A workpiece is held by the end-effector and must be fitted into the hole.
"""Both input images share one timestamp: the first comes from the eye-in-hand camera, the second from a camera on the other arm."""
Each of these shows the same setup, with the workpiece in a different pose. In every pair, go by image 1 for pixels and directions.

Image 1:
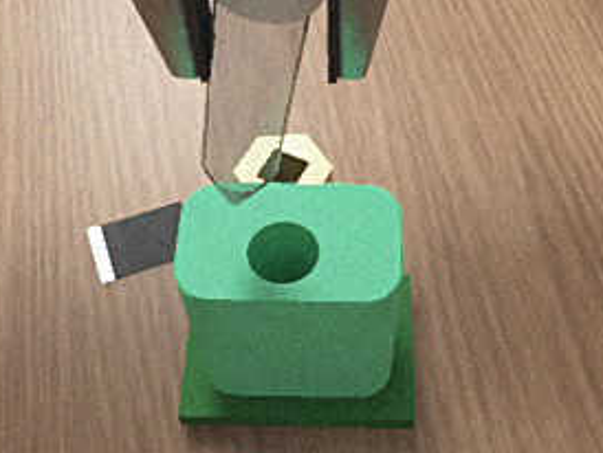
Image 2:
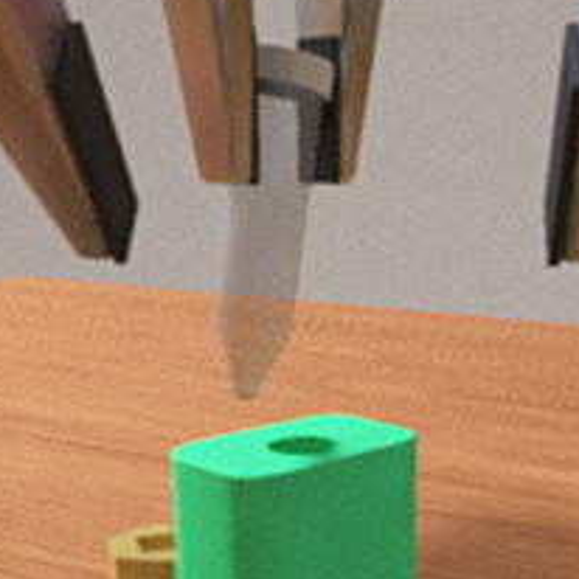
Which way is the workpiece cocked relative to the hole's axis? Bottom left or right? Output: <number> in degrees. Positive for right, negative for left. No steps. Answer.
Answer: -10.5
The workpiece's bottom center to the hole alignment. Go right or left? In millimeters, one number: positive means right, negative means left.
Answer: 9.5
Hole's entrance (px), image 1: (283, 252)
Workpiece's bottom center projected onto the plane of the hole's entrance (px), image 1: (239, 225)

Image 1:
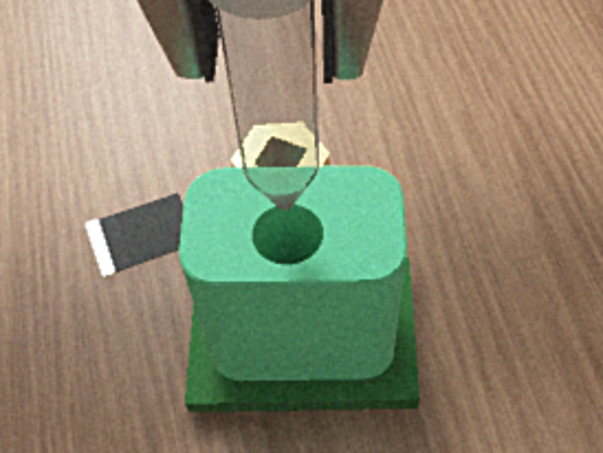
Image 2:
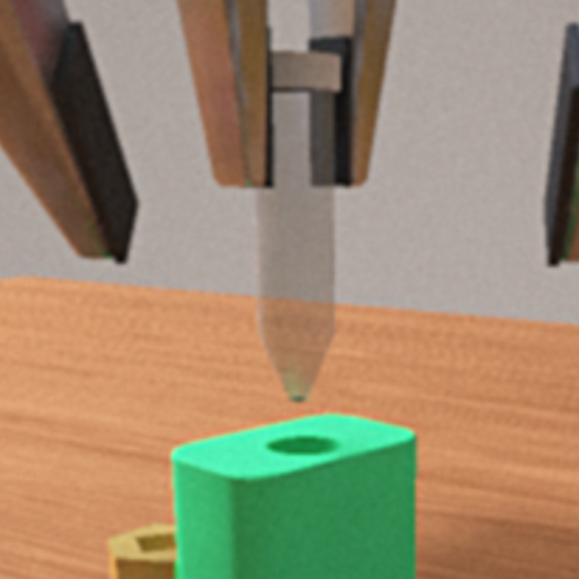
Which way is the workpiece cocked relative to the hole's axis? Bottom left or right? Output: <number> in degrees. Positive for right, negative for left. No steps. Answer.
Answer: 0.0
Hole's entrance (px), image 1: (287, 233)
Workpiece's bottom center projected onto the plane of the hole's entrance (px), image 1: (287, 227)

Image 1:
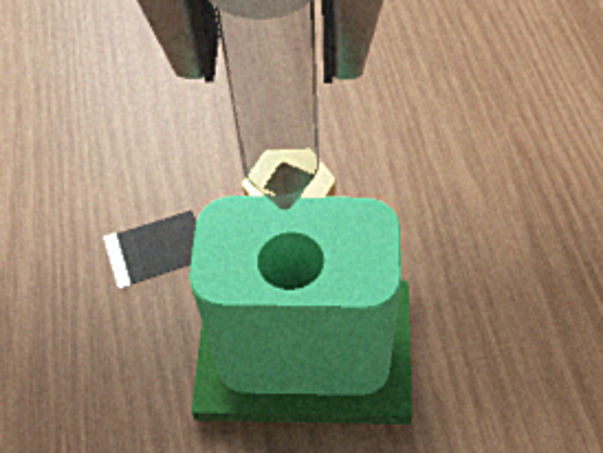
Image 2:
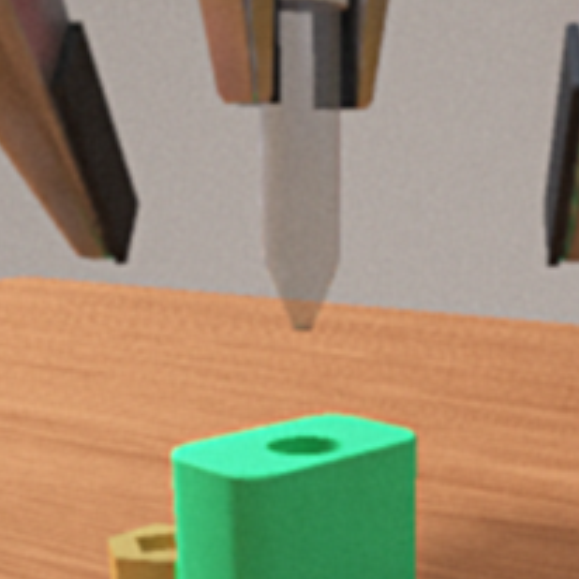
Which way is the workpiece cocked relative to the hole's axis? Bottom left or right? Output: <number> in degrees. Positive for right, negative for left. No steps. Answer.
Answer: 0.0
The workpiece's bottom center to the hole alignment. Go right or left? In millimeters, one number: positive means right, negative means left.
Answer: 0.0
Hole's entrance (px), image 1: (290, 260)
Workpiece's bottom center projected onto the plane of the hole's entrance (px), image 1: (290, 260)

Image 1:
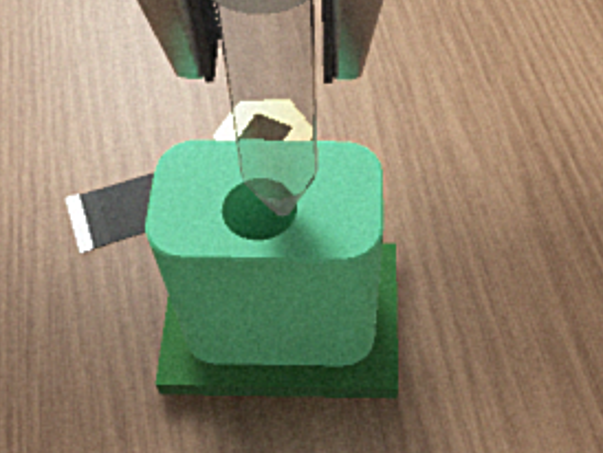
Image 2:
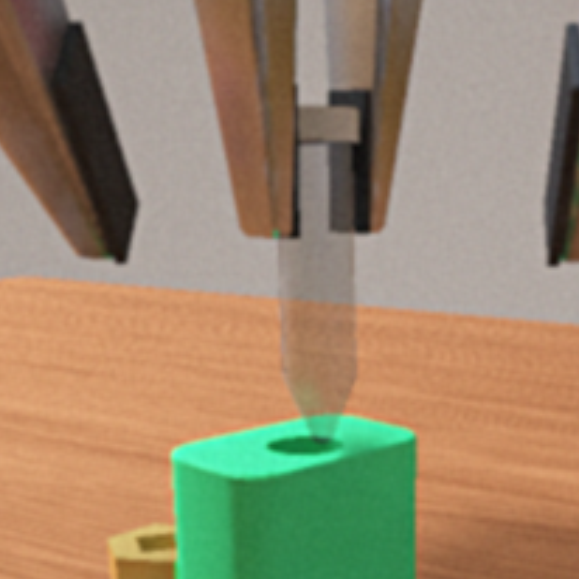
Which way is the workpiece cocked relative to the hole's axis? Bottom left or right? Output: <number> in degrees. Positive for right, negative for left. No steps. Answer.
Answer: -0.7
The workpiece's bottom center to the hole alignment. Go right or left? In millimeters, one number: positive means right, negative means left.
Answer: -5.4
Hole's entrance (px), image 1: (259, 208)
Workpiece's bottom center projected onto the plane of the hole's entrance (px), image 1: (282, 209)
